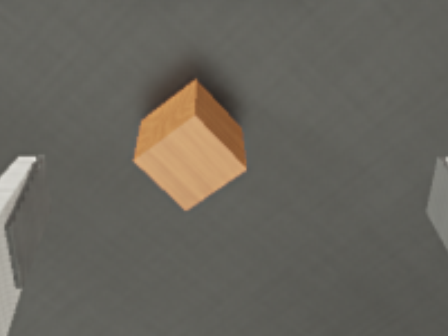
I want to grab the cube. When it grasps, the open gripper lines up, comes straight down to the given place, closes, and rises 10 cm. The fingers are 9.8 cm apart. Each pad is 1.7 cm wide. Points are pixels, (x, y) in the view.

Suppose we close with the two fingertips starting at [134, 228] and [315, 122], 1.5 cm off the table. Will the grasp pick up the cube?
Yes
